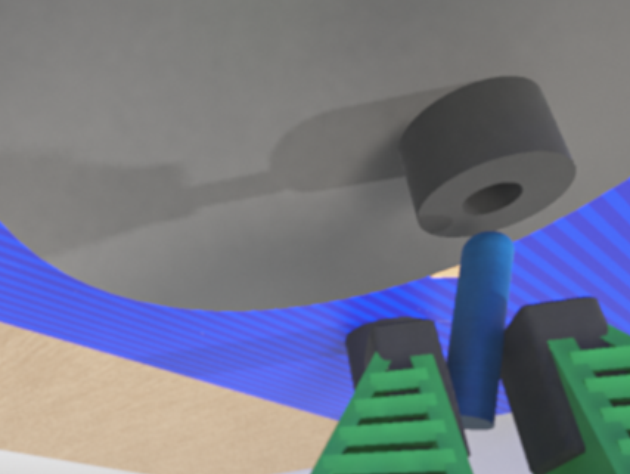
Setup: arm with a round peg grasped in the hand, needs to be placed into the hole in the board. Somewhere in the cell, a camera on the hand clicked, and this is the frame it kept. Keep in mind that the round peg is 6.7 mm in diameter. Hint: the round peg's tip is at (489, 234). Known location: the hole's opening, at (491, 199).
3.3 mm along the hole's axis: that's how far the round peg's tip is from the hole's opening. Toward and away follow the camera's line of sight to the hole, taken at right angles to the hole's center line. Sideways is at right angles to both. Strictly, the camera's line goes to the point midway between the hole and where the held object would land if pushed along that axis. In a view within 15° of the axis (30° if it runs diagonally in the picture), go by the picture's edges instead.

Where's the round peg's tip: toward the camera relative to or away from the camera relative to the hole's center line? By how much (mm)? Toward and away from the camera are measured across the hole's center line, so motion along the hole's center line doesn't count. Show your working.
Tip at (489, 234), hole at (491, 199)
Gap along the axis ≈ 3.3 mm
Pushed straight in, it lands at (483, 218)
Its miss has a component of 15.1 px away from the camera
Scale that way ≈ 3.27 px/mm
Offset = 15.1 / 3.27 = 4.6 mm
So: away, 4.6 mm
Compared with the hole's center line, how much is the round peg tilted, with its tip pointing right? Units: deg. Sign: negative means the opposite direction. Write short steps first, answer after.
Tip at (489, 234)
30 mm back along its center line: (467, 407)
If it were straight, that would be at (548, 410)
The difference has a component of 76.4 px left
At about 8.9 px/mm, that's 76.4 / 8.9 = 8.6 mm
Its rear end leans asin(8.6 / 30) = 17° that way, so its tip points right
So: 17
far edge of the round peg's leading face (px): (490, 239)
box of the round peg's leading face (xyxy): [477, 229, 501, 239]
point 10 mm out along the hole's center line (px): (510, 252)
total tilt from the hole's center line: 18 degrees
